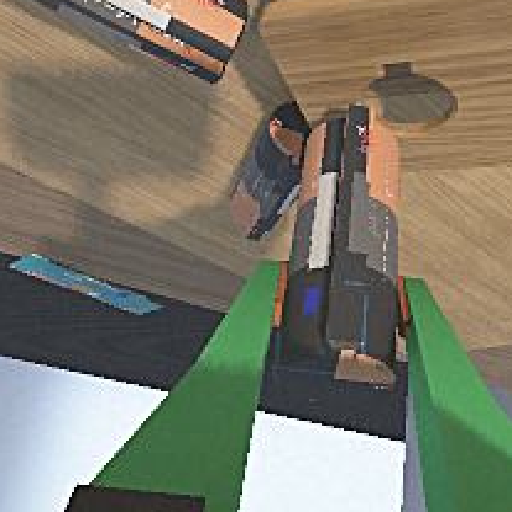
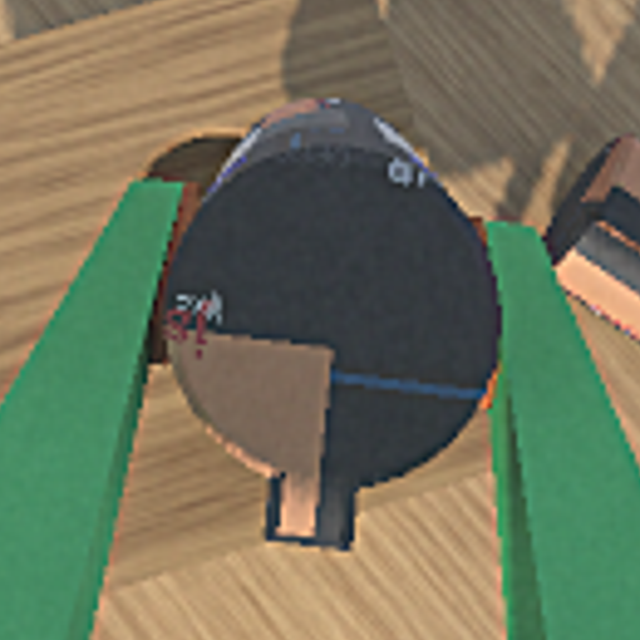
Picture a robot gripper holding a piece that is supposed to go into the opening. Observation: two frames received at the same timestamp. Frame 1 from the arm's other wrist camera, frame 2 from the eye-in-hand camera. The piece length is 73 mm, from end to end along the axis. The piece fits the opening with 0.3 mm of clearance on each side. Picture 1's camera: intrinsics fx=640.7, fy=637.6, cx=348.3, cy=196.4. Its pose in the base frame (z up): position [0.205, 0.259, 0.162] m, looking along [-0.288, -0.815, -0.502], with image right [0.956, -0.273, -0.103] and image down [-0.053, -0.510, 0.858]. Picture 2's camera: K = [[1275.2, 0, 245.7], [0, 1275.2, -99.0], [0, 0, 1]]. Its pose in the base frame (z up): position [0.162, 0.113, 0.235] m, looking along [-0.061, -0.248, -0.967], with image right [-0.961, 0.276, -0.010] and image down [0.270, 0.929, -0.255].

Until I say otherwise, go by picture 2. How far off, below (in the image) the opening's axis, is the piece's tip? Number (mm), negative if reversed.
-3.9
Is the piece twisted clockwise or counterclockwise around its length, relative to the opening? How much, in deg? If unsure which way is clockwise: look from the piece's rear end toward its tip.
Clockwise, 23 degrees
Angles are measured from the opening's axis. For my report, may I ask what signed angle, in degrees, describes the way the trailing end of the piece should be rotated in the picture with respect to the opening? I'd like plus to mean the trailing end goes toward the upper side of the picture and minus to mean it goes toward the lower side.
+9°
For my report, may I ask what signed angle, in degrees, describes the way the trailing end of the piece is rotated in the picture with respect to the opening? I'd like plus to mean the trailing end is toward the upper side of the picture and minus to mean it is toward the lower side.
-9°
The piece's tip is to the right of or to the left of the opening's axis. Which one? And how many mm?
Right, 14.8 mm
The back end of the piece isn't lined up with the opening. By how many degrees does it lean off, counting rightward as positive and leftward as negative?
-2°
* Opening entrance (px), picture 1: (406, 107)
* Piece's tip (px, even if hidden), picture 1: (352, 148)
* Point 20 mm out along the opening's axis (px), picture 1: (402, 162)
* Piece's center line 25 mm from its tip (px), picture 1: (347, 214)
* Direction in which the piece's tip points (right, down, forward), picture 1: [0.06, -0.77, 0.64]
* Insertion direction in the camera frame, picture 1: [0.10, -0.86, 0.50]
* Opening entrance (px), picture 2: (218, 228)
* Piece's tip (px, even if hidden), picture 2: (323, 198)
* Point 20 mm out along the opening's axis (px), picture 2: (213, 227)
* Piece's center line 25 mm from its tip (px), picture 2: (325, 226)
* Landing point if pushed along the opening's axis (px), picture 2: (318, 200)
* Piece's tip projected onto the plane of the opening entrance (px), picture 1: (357, 111)
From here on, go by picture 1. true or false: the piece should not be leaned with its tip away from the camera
true
